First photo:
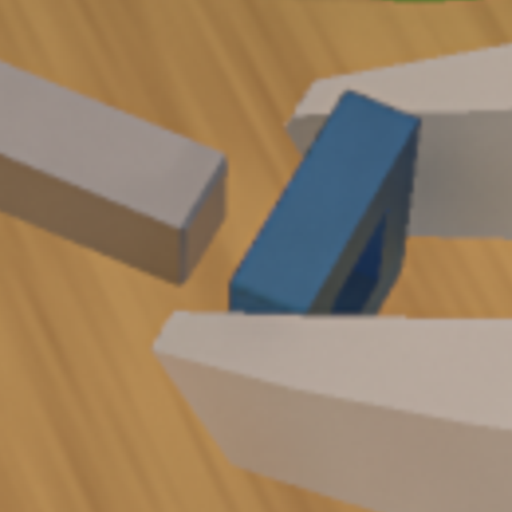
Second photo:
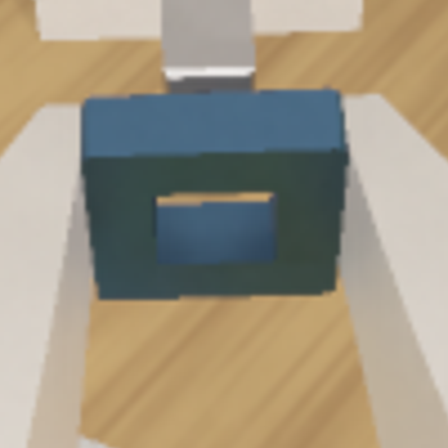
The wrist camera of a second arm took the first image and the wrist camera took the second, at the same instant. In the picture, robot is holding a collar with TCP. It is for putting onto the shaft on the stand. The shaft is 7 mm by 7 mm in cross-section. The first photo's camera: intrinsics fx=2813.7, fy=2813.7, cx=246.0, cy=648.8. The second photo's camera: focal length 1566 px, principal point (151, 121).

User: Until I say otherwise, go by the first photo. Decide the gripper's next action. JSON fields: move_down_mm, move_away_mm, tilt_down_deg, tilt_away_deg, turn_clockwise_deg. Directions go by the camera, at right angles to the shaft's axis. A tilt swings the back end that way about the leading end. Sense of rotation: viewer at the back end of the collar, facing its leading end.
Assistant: {"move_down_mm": -0.4, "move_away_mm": -0.5, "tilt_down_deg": 0, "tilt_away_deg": 0, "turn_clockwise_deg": 0}
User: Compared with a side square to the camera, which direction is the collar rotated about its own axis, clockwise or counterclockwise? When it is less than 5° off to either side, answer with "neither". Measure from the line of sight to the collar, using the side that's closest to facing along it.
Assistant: Clockwise
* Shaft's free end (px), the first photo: (207, 223)
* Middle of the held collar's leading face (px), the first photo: (283, 260)
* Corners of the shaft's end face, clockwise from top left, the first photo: (227, 164), (226, 217), (187, 281), (187, 229)
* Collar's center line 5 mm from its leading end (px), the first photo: (348, 288)
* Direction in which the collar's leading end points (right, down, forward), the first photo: [-0.90, -0.40, 0.19]
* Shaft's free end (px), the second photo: (209, 102)
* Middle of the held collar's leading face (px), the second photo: (212, 168)
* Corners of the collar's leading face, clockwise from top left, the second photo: (80, 94), (342, 85), (329, 234), (97, 241)
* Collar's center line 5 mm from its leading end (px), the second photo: (215, 223)
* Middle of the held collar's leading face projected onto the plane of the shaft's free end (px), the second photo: (209, 107)
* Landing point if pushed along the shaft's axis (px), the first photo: (207, 229)
